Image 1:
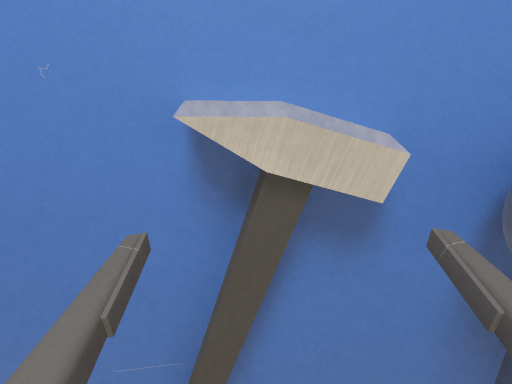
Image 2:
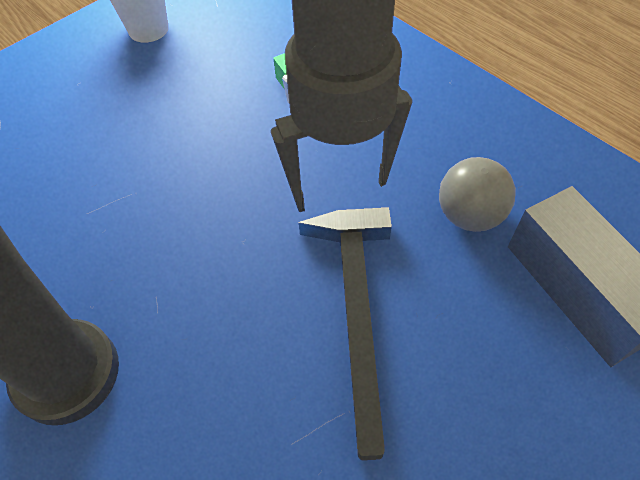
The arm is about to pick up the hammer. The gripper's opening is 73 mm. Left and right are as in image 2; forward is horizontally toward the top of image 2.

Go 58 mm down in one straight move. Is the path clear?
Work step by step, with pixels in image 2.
Path of the gripper's tip: [342, 196] to [342, 232]
Height above the table: 70 mm to 11 mm
After 48 mm, a finger hits the hammer at [375, 212].
Answer: No
